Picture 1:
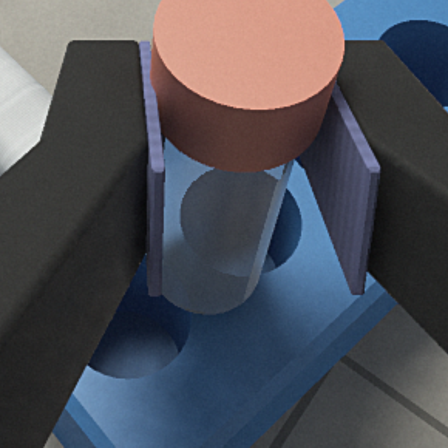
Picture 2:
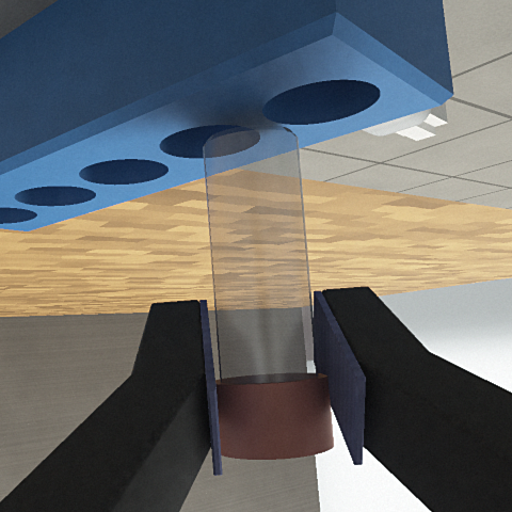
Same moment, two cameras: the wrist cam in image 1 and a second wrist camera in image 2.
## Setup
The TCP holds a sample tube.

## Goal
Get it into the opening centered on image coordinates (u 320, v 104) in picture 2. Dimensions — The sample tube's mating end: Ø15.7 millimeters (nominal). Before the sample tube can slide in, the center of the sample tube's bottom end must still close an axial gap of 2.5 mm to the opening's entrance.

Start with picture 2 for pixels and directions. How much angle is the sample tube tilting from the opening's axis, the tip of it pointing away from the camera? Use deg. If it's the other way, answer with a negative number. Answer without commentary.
-2
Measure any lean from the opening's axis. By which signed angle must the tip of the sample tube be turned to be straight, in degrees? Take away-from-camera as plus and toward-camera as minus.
+2°
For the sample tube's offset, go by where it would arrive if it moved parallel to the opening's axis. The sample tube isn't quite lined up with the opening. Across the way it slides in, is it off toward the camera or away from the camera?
away
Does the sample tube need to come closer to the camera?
Yes.
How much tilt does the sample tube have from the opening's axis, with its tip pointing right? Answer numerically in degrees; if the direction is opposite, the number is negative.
1
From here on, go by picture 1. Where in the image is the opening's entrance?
[126, 312]
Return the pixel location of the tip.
[203, 263]
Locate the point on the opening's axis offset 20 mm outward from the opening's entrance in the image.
[129, 250]
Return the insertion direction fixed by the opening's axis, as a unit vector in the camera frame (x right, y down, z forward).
[-0.01, 0.62, 0.79]
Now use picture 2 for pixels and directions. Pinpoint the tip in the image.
[249, 138]
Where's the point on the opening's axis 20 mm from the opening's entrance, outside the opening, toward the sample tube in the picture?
[333, 230]
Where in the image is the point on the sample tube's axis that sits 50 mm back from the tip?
[274, 444]
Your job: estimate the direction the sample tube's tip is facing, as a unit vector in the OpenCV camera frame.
[-0.07, -1.00, 0.06]
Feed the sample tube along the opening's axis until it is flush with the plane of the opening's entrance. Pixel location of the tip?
[248, 123]
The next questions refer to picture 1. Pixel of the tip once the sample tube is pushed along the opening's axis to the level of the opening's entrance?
[201, 271]
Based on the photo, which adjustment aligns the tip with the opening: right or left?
left
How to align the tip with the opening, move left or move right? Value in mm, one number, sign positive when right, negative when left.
-9.7
